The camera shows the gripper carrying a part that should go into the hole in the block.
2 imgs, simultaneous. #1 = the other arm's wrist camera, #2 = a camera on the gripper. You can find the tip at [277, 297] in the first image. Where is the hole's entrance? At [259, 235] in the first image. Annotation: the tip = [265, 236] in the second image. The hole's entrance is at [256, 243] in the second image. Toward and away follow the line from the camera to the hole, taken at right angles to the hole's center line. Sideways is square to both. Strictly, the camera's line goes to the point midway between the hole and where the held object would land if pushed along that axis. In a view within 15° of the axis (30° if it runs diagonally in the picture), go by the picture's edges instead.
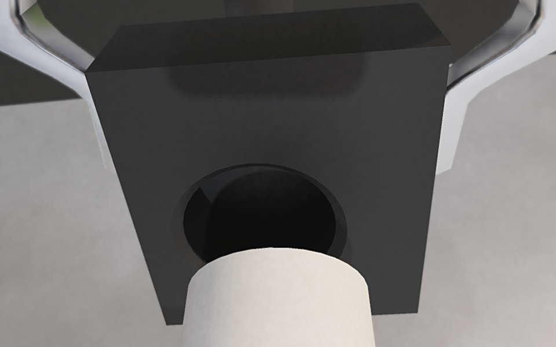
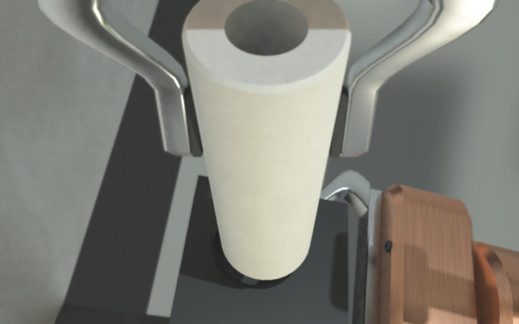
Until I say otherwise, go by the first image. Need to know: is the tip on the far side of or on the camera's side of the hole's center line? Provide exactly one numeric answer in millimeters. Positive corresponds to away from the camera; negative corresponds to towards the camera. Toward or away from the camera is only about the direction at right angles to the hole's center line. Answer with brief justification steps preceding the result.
The first image: tip at [277, 297], hole at [259, 235]
The second image: tip at [265, 236], hole at [256, 243]
Let g be the gap along the axis, d the offset away from the first image's camera, and s the offset to the right in the first image
s ≈ 3.7 mm
In the first image it looks 10.1 mm out along the axis: 0.67 g + 0.74 d - 0.02 s = 10.1
In the second image it looks 1.7 mm across the axis (right is positive): -0.96 d + 0.27 s = 1.7
Solving: g = 16.0 mm, d = -0.7 mm
Answer: -0.7

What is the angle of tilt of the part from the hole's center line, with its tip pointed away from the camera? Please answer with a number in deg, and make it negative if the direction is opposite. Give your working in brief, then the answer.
If it were straight, the part would be seen about 49° from end-on
It's seen about 62° from end-on
Its rear end leans 62 - 49 = 13° away from the camera, so its tip points towards the camera
Answer: -13
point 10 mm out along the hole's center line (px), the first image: [257, 273]
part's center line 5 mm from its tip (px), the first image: [277, 325]
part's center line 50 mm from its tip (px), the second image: [266, 152]
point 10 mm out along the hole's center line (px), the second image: [262, 232]
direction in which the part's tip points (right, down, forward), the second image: [0.01, 0.55, 0.83]
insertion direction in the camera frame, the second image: [-0.21, 0.50, 0.84]
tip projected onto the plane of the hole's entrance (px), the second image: [256, 252]
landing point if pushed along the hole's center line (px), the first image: [278, 233]
